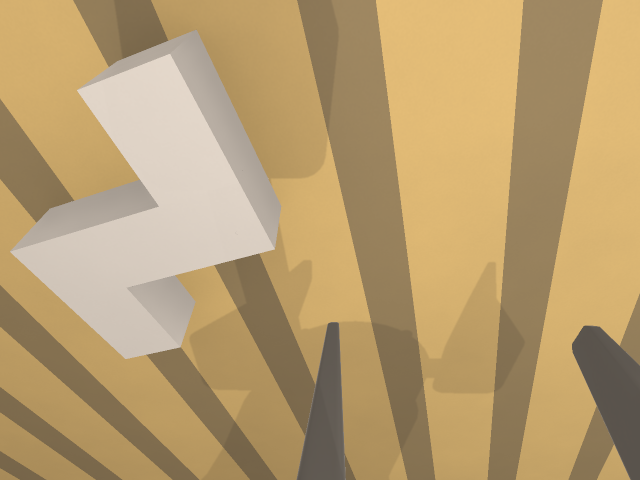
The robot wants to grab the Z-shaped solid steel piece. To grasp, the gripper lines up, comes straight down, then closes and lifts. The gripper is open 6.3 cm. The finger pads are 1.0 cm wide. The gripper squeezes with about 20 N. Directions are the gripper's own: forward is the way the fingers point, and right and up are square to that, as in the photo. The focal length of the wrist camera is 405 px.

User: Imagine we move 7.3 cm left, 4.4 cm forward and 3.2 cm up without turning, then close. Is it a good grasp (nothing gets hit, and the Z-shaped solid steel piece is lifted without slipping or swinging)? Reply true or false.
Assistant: false
